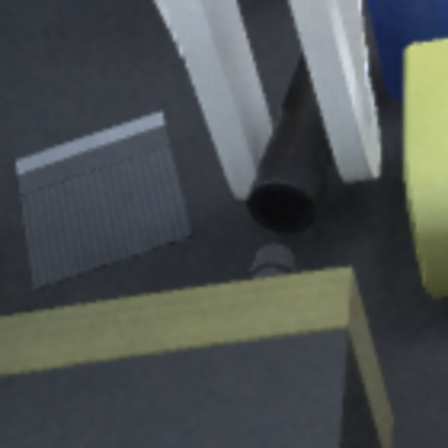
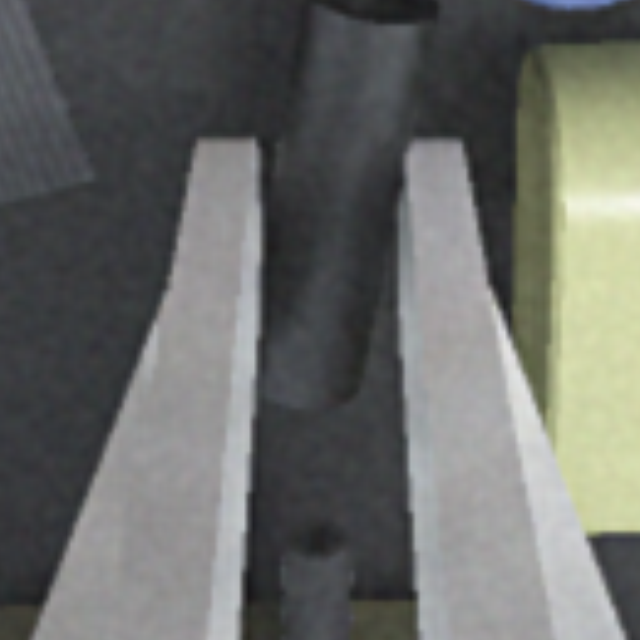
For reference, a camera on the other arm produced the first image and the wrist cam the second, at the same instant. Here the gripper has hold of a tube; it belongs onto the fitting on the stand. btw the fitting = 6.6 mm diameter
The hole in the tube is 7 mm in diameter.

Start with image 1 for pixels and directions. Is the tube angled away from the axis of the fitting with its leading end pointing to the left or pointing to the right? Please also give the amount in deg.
8° left
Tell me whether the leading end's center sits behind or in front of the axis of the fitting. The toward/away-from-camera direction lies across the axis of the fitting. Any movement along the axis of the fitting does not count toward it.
behind
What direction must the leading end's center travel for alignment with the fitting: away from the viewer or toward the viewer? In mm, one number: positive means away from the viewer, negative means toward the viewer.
-3.8
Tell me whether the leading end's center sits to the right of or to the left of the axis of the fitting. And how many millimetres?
0.2 mm left
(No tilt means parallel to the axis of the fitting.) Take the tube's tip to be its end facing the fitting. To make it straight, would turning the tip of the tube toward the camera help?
Yes
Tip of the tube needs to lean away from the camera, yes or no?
No
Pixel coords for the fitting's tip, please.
[275, 258]
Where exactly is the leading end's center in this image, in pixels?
[280, 208]
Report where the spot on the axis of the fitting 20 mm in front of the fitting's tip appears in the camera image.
[287, 165]
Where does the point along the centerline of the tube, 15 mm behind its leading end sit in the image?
[304, 142]
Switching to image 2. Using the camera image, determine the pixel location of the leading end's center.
[302, 376]
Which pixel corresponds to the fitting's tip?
[317, 538]
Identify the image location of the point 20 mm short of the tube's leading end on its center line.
[340, 171]
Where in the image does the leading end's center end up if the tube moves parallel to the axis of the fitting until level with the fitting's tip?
[301, 511]
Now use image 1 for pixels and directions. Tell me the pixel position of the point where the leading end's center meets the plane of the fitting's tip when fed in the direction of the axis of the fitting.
[271, 279]
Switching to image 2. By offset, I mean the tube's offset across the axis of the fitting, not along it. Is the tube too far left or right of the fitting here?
left
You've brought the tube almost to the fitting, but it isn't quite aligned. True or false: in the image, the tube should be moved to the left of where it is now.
False
